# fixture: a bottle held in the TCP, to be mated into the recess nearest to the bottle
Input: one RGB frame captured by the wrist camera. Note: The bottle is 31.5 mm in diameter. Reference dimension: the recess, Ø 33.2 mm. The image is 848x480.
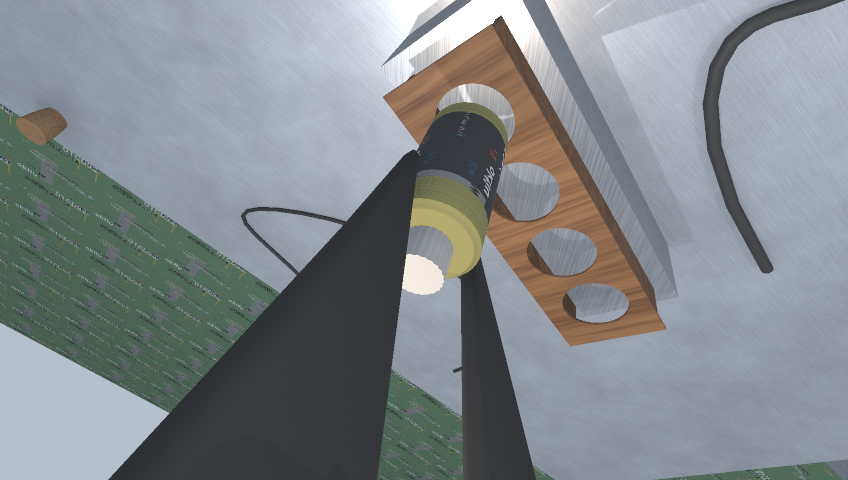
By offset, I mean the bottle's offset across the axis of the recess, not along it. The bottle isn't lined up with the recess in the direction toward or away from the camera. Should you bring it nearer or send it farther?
Nearer
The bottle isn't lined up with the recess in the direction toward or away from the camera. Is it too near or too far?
Too far
